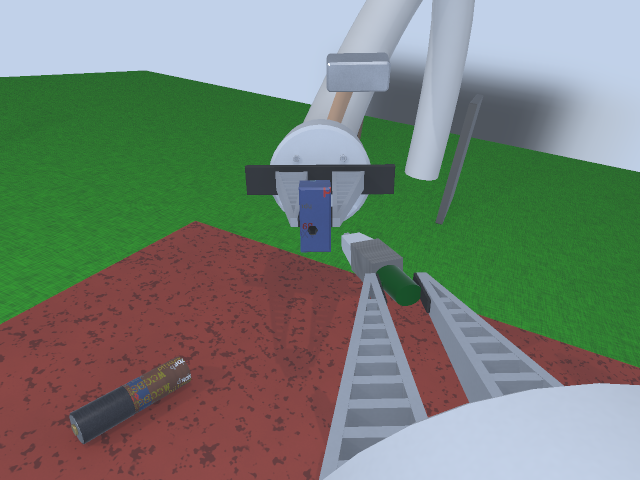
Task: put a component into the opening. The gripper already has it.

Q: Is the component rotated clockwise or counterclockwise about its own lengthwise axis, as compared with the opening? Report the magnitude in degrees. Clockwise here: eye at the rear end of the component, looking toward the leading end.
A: Unclear from this view: probably between 11° clockwise and 18° counterclockwise. A closer look or another angle would help.
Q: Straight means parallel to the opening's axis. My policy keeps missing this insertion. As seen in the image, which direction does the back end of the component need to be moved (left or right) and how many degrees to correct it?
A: Left, 16 degrees
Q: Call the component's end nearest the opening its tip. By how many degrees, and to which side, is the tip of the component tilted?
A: 16° to the left
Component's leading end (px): (346, 236)
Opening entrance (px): (312, 230)
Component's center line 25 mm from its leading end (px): (367, 256)
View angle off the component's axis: 29°
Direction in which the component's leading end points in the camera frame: [-0.30, -0.34, 0.89]
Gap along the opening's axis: 11 mm
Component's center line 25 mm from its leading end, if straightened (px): (350, 258)
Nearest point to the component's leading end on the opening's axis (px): (312, 238)
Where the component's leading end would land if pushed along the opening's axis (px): (344, 228)
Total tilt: 16°
